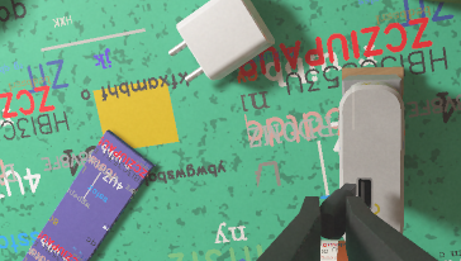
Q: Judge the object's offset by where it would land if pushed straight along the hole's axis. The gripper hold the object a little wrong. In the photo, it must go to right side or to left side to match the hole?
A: Right side
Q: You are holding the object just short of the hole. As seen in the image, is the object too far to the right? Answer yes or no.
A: No
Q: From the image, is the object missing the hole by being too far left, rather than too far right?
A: Yes
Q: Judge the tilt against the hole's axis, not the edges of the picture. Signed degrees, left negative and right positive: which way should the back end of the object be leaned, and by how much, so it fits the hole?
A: +11°
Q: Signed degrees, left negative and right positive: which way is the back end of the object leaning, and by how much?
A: -11°
